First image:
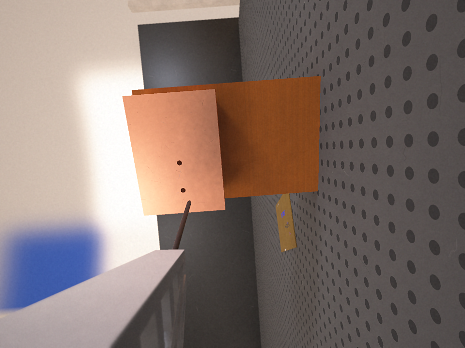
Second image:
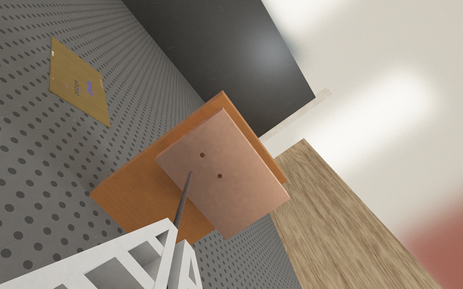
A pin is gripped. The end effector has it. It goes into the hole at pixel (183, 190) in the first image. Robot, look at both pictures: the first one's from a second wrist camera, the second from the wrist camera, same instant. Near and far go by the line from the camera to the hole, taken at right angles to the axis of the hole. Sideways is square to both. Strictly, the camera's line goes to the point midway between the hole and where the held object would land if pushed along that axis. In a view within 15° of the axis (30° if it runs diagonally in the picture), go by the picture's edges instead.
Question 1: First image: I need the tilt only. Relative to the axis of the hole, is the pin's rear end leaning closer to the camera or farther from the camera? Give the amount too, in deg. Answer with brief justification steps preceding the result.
Tip at [189, 200]
30 mm back along its center line: [179, 233]
If it were straight, that would be at [178, 233]
The difference has a component of 0.4 px farther from the camera
At about 2.56 px/mm, that's 0.4 / 2.56 = 0.2 mm
Its rear end leans asin(0.2 / 30) = 0° that way
=> 0°
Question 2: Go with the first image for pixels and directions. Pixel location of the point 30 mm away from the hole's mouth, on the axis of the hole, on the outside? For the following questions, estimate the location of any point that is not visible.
[171, 216]
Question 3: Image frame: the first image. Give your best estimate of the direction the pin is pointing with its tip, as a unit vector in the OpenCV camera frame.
[-0.03, -0.30, 0.95]
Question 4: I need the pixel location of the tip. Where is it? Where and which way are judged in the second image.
[191, 170]
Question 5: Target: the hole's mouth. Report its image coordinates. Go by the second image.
[202, 155]
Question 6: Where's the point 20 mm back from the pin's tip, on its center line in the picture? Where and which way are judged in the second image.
[185, 190]
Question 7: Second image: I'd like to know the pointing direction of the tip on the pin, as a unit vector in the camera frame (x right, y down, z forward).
[-0.03, -0.30, 0.95]
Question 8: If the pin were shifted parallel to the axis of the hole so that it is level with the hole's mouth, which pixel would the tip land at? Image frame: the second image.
[193, 160]
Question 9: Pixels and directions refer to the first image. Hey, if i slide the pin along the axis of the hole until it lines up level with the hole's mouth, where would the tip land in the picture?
[193, 190]
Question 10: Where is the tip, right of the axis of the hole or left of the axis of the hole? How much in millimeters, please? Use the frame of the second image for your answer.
3.6 mm left
